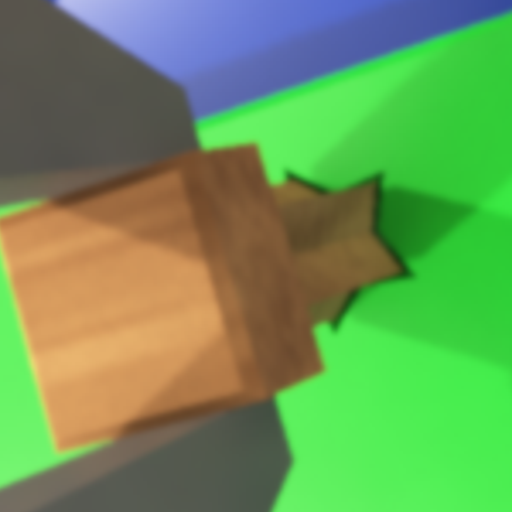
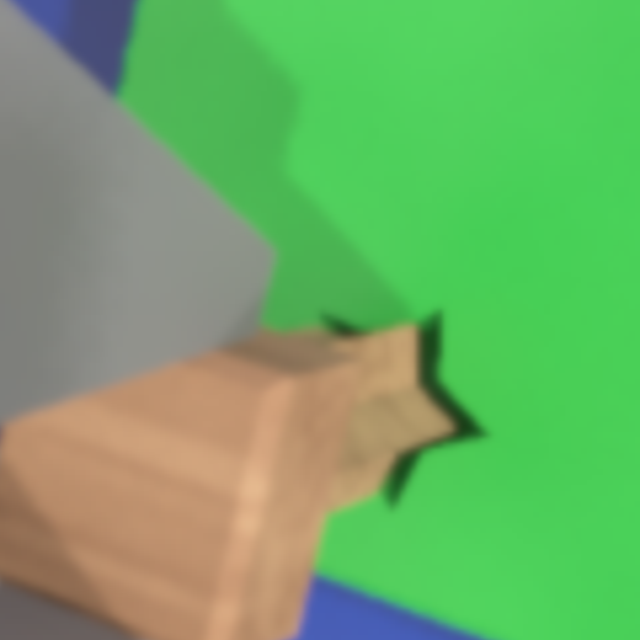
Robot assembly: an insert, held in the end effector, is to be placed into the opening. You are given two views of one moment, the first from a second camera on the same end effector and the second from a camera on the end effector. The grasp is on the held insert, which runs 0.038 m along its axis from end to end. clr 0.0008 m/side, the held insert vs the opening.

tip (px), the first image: (333, 243)
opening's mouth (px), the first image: (333, 243)
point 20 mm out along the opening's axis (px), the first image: (236, 272)
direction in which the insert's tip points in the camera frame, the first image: [0.45, 0.01, 0.89]
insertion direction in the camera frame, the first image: [0.45, 0.01, 0.89]
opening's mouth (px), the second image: (385, 400)
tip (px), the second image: (370, 400)
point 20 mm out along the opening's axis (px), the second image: (273, 436)
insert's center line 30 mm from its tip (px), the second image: (183, 458)
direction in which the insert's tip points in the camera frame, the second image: [0.45, 0.01, 0.89]
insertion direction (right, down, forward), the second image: [0.45, 0.01, 0.89]
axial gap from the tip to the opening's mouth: 1.5 mm
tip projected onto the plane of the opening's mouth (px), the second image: (378, 398)
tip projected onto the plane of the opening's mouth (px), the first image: (340, 241)
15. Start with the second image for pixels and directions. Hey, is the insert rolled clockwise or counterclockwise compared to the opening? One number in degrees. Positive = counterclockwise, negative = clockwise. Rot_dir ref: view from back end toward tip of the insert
0.0
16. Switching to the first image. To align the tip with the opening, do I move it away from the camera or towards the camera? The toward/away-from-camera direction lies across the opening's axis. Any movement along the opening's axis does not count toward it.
away
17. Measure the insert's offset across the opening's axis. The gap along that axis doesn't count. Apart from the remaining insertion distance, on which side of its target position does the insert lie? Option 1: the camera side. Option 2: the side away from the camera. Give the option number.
1
